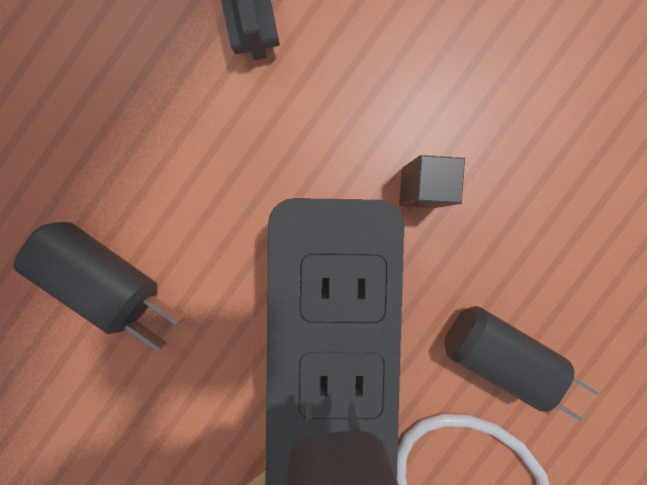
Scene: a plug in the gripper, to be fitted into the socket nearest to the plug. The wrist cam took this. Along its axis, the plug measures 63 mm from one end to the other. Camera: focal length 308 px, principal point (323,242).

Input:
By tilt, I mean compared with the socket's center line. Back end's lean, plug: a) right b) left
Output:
a
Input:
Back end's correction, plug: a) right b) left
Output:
b
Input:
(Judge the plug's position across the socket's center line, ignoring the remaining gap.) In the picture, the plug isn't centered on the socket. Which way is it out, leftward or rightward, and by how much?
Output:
Leftward, 5 mm
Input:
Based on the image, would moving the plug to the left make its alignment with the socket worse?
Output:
Yes
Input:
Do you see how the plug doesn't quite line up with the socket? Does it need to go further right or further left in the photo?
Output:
It needs to go further right.
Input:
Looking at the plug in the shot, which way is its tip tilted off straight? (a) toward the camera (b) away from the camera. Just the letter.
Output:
a
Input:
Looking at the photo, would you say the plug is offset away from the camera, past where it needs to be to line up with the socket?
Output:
No
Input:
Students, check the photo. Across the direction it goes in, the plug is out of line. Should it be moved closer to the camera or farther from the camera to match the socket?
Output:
Farther
